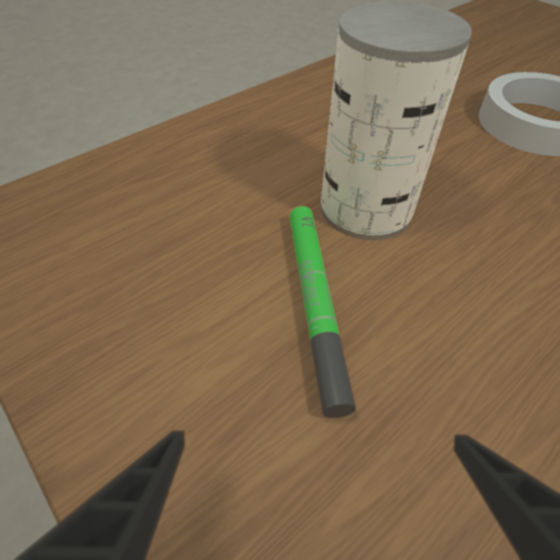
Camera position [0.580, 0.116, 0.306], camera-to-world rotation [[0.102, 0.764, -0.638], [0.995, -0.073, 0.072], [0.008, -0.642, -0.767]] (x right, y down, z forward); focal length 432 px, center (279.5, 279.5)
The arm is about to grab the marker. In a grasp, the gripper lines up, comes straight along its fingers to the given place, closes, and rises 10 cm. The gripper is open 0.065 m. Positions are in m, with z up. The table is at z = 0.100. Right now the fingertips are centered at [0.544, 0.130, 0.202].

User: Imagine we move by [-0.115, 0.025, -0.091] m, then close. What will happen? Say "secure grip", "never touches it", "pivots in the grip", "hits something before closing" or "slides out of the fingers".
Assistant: secure grip

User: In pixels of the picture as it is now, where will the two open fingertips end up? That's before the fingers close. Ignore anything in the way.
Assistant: [260, 291] and [373, 292]

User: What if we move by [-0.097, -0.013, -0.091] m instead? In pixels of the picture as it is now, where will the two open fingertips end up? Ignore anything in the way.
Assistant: [194, 322] and [313, 324]

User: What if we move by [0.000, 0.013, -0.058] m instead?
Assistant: [250, 494] and [438, 497]
